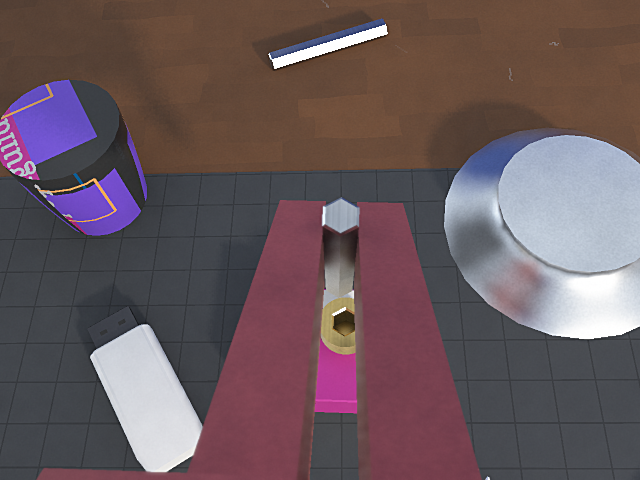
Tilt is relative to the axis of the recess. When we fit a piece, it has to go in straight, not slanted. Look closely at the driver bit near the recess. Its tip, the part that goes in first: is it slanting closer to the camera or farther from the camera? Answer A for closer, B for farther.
B
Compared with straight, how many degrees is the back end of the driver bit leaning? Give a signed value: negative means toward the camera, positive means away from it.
-10°
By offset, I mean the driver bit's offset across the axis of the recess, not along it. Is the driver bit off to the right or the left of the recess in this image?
The left
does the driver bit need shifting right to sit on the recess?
yes
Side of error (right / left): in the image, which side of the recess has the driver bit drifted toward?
Left
